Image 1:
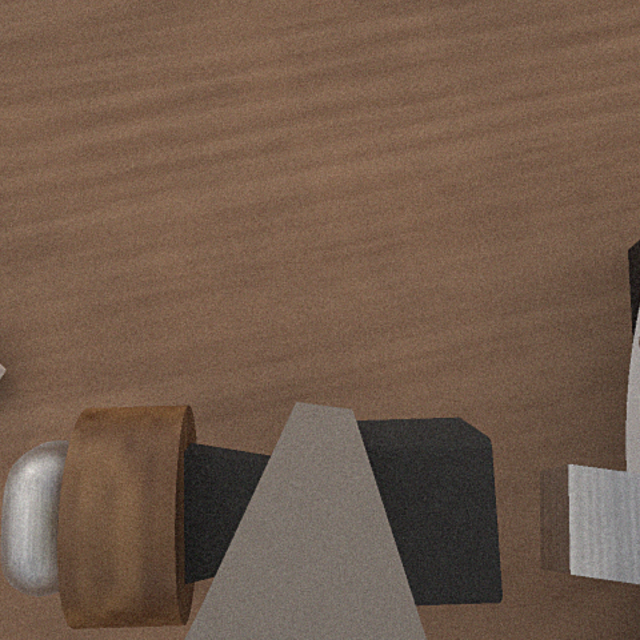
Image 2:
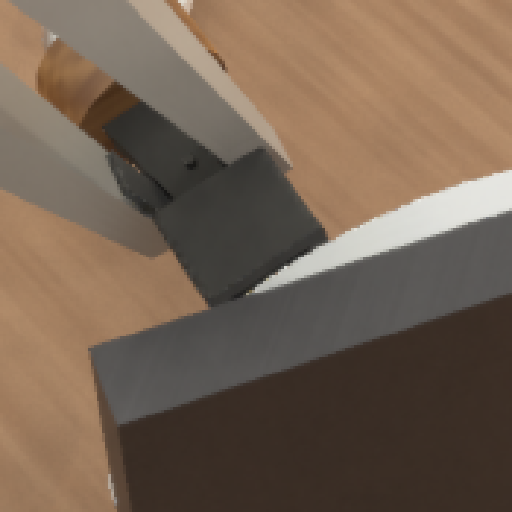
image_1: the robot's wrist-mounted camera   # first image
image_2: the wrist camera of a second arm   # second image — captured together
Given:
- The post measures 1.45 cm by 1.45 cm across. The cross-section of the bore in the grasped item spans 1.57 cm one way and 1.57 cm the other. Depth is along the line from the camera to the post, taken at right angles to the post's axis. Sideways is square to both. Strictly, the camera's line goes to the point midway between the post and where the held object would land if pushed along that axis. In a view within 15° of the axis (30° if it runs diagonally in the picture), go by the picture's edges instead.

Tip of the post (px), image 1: (554, 518)
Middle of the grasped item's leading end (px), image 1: (479, 501)
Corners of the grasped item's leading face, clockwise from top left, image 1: (459, 415), (492, 437), (504, 606), (468, 555)
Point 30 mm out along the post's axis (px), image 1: (357, 490)
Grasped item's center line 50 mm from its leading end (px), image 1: (159, 511)
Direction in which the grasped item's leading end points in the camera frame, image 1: [1.00, -0.03, 0.01]
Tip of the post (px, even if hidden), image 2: (298, 337)
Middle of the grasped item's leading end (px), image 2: (280, 292)
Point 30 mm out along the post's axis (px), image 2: (233, 197)
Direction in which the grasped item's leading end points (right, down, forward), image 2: [0.50, 0.72, -0.48]
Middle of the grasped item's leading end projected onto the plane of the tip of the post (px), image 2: (303, 343)
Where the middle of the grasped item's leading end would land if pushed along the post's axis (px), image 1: (548, 510)
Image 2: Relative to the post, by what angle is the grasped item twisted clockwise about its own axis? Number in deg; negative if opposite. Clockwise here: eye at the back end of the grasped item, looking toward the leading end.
15
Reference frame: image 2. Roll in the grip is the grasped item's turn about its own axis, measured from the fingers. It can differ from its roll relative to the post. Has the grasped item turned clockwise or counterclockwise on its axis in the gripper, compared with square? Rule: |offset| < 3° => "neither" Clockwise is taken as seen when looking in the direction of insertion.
Counterclockwise
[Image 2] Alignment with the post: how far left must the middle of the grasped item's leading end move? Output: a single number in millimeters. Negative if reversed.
0.4
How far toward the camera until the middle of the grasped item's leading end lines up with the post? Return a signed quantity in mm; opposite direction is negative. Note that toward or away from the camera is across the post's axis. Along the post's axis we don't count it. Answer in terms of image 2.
2.9
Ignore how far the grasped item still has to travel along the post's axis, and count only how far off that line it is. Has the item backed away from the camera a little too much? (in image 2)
Yes
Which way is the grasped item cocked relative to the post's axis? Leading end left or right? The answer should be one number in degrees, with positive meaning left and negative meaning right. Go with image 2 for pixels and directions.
-9
